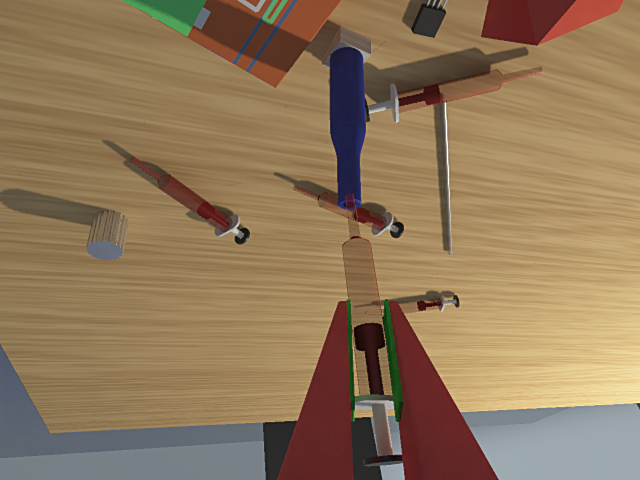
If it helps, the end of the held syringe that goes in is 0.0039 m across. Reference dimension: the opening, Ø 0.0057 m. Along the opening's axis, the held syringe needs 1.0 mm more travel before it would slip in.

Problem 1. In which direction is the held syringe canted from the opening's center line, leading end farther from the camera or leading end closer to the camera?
Farther
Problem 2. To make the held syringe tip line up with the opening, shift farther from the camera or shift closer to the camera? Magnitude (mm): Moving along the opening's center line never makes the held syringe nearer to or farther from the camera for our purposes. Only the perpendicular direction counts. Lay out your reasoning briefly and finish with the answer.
Leading end at [349, 196], opening at [349, 204]
Gap along the axis ≈ 1.0 mm
Pushed straight in, it lands at [349, 193]
Its miss has a component of 10.9 px closer to the camera
Scale that way ≈ 1.16 px/mm
Offset = 10.9 / 1.16 = 9.4 mm
Answer: Farther, 9.4 mm
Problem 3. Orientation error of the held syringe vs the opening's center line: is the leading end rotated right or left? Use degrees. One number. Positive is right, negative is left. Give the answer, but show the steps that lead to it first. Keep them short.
Leading end at [349, 196]
50 mm back along its center line: [366, 321]
If it were straight, that would be at [352, 328]
The difference has a component of 14.4 px right
At about 3.07 px/mm, that's 14.4 / 3.07 = 4.7 mm
Its tail end leans asin(4.7 / 50) = 5° that way, so its leading end points left
Answer: -5
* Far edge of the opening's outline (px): [349, 207]
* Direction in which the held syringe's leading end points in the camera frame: [-0.08, -0.85, 0.52]
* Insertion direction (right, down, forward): [0.01, -0.93, 0.37]
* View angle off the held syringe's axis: 53°
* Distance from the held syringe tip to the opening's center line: 9.4 mm
